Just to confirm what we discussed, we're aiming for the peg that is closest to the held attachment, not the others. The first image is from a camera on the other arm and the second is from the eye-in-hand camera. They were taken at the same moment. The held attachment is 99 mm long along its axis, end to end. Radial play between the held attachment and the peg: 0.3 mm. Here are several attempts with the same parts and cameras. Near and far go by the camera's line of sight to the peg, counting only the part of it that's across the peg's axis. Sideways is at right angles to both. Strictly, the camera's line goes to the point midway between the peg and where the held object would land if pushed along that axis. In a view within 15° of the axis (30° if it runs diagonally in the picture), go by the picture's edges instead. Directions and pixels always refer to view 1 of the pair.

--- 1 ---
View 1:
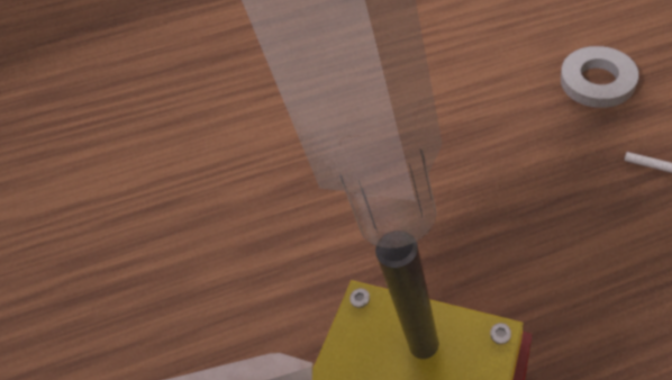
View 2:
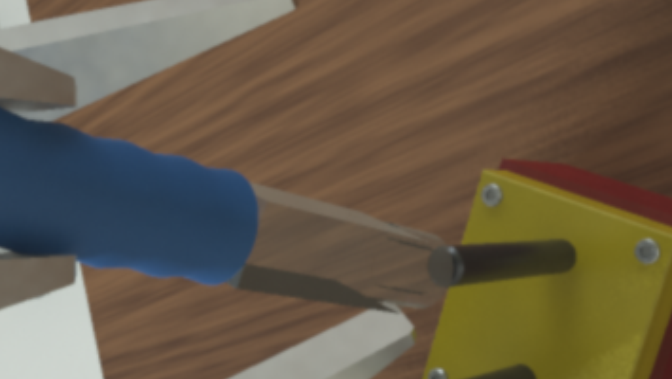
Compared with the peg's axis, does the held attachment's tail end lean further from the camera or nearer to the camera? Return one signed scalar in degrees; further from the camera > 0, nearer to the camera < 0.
11

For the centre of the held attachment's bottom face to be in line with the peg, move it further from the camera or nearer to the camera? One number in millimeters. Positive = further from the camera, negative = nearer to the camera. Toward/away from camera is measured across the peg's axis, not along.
0.6

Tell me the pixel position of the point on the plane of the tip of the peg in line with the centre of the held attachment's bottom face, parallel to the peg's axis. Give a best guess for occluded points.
[405, 246]

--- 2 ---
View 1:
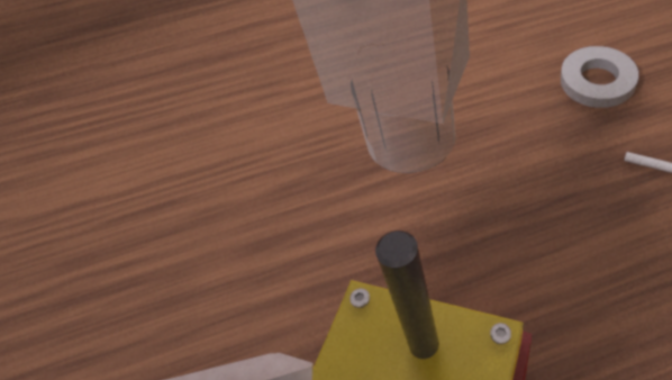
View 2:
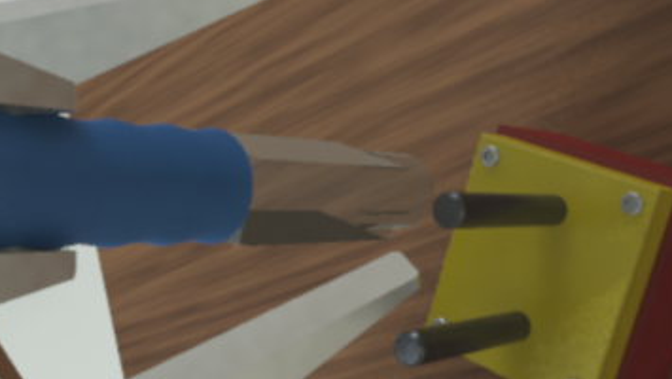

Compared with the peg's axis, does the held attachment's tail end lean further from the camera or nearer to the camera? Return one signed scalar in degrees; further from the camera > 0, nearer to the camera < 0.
0

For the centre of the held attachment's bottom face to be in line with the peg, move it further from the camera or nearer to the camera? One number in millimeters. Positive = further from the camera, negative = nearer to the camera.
-2.6

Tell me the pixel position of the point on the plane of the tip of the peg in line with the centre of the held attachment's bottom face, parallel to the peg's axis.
[427, 227]

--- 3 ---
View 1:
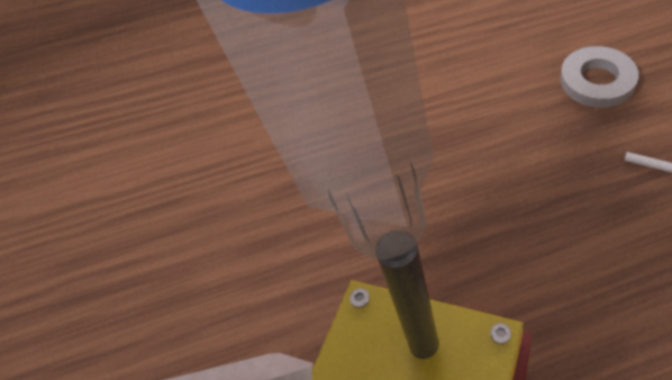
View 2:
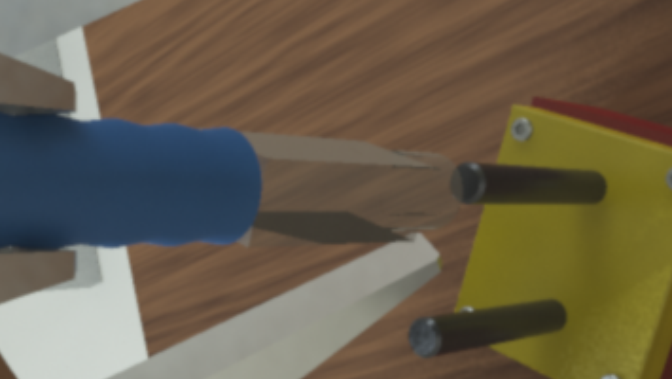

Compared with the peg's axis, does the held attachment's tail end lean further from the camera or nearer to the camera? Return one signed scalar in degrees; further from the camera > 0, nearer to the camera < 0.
1

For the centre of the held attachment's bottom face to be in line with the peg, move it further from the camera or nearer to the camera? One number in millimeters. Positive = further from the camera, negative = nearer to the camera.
1.7

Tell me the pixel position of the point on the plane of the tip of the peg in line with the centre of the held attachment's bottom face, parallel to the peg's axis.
[395, 254]

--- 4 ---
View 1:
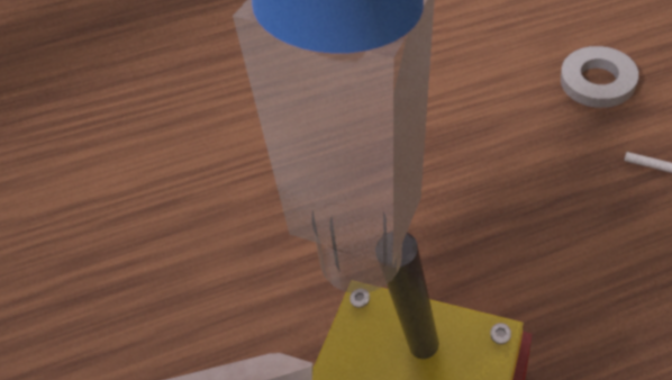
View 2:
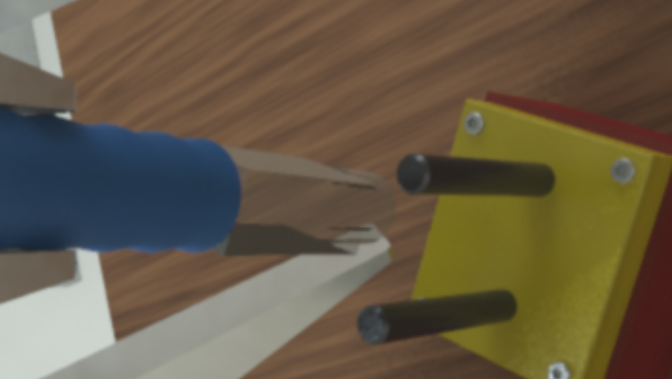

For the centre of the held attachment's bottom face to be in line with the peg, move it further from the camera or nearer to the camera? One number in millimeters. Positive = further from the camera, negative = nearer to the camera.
5.2

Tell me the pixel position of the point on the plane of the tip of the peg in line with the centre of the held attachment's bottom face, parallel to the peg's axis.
[370, 279]

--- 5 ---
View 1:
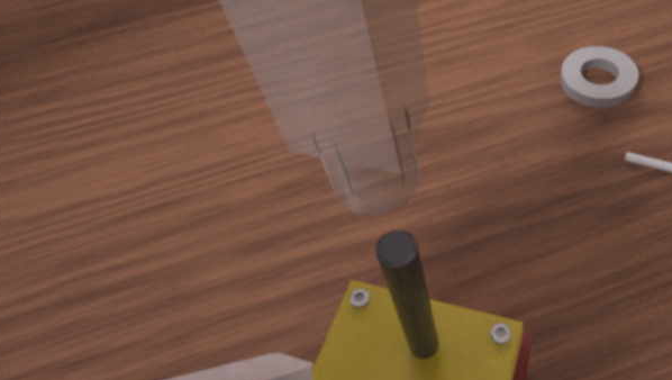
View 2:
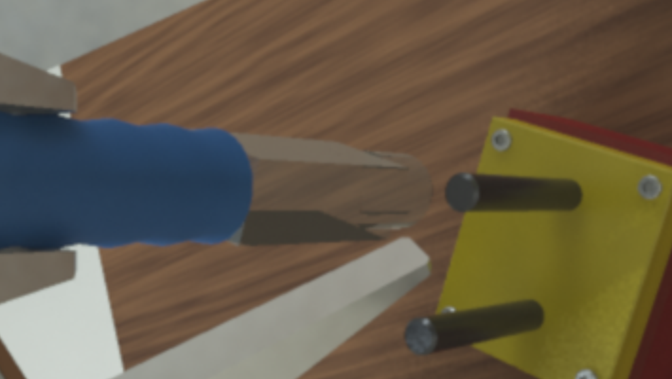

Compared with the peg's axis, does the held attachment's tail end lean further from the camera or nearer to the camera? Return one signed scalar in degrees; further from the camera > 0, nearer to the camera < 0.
0

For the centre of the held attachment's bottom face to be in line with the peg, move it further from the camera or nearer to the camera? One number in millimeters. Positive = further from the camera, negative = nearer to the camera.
0.0

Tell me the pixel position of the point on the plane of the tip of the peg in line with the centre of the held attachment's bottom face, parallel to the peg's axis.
[395, 246]
